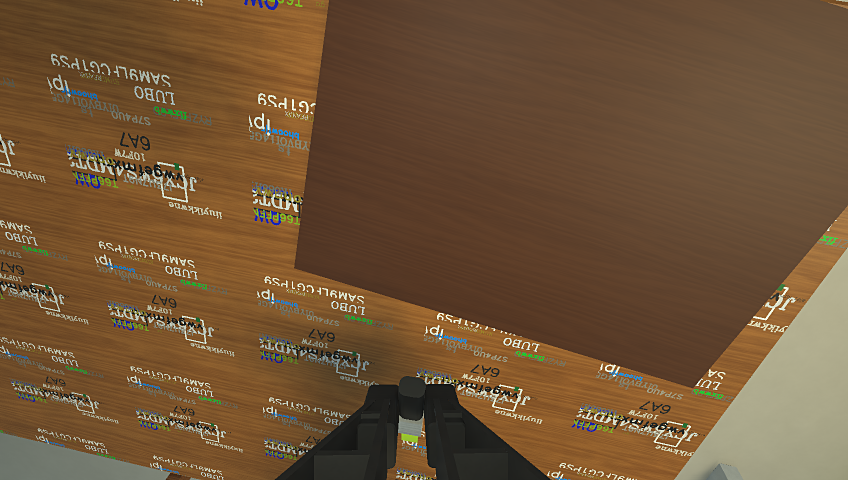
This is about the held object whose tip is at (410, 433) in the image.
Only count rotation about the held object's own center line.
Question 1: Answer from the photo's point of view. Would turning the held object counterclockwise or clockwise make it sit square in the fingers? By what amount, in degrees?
counterclockwise, 10°
